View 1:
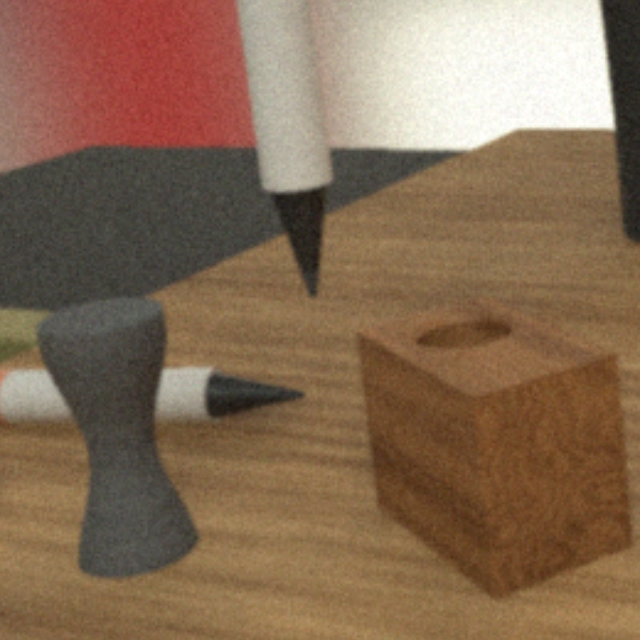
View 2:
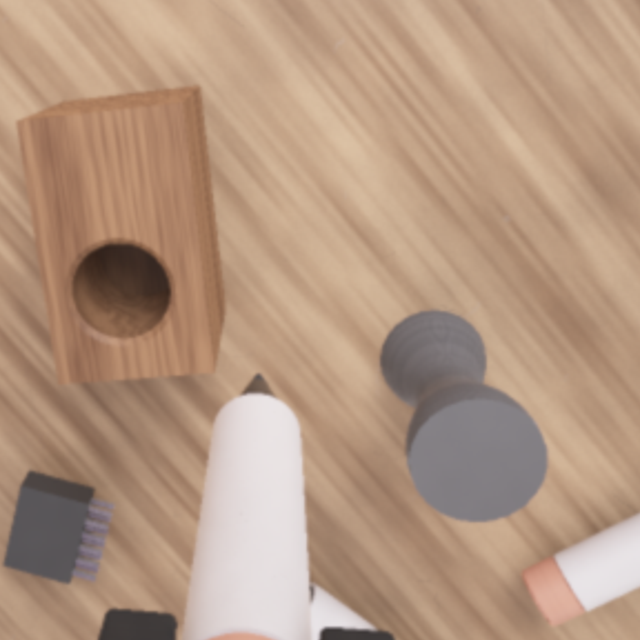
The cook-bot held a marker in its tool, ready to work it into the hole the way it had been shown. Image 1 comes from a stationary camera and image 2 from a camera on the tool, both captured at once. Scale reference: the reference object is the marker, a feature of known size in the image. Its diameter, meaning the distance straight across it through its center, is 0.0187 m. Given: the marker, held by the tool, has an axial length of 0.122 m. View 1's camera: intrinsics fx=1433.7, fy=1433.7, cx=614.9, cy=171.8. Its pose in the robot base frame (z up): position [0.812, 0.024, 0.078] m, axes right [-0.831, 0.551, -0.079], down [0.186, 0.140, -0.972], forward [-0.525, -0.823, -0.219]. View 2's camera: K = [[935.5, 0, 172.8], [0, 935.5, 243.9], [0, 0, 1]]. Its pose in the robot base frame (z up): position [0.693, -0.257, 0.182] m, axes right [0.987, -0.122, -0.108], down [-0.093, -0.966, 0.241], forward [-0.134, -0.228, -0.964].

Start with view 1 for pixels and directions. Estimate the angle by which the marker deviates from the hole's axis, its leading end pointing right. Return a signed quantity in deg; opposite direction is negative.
0
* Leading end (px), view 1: (313, 297)
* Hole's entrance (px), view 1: (463, 330)
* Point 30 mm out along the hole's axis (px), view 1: (452, 227)
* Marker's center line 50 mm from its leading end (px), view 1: (289, 120)
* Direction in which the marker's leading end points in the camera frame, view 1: [0.08, 0.97, 0.22]
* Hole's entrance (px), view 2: (120, 293)
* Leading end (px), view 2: (258, 377)
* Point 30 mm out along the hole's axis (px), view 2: (98, 330)
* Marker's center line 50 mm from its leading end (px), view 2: (254, 473)
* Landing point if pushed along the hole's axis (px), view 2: (259, 357)
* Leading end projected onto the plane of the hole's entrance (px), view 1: (319, 343)
